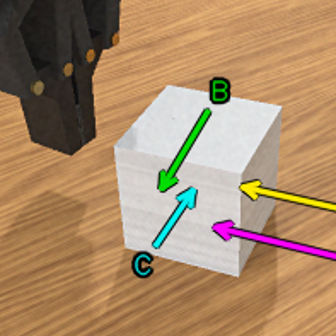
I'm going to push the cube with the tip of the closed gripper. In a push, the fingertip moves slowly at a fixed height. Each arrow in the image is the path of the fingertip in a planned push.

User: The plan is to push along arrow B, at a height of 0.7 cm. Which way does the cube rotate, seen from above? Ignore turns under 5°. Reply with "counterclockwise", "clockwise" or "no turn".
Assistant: counterclockwise
